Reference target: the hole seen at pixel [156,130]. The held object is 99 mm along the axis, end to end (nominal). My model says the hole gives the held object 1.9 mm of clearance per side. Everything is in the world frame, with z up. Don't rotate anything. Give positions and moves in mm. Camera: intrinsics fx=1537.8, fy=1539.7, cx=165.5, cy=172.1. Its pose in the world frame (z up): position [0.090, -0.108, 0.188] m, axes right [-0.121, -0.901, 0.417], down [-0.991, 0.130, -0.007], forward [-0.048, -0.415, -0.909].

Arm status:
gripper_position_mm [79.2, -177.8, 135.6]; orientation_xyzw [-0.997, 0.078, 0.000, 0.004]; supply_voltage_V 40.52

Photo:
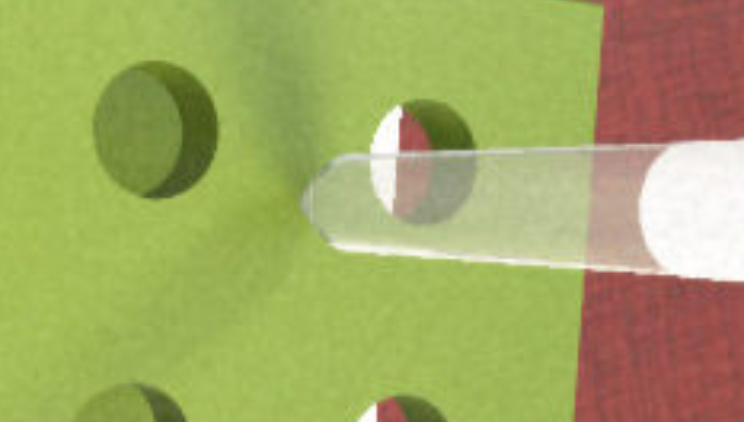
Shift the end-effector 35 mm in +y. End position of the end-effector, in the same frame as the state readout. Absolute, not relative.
[79.2, -142.8, 135.6]
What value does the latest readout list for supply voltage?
40.52 V
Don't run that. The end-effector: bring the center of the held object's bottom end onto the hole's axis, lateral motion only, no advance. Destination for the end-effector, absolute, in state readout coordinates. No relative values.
[87.6, -163.3, 135.6]
